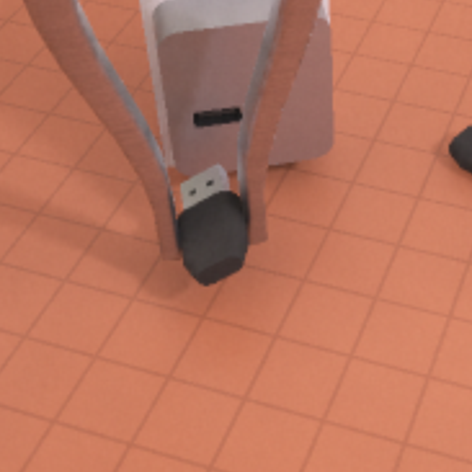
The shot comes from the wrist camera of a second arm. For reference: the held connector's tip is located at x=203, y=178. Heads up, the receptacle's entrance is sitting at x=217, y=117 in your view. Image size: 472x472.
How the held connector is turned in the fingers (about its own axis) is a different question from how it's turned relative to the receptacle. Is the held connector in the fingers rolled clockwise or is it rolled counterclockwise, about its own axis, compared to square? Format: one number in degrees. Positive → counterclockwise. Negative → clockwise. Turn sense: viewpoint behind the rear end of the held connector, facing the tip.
+26
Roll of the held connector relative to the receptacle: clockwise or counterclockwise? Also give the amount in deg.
26° counterclockwise
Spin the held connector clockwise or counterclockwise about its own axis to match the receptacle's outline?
clockwise
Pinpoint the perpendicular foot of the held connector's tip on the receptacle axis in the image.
x=223, y=143
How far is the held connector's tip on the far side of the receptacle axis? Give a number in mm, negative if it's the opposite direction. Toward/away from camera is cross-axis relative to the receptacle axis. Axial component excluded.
+11
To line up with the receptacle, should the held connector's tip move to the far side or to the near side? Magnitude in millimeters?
11 mm to the near side
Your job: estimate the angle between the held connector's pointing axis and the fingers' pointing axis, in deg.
90
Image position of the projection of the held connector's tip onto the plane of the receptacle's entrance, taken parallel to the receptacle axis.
x=198, y=152
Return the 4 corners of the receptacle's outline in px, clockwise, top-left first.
x=192, y=112, x=241, y=106, x=242, y=121, x=194, y=128
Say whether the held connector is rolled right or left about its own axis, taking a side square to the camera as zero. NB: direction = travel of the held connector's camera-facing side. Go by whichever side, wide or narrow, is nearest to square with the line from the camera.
left
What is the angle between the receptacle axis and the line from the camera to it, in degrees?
39
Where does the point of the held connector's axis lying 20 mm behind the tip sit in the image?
x=212, y=231
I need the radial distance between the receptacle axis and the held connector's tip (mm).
13
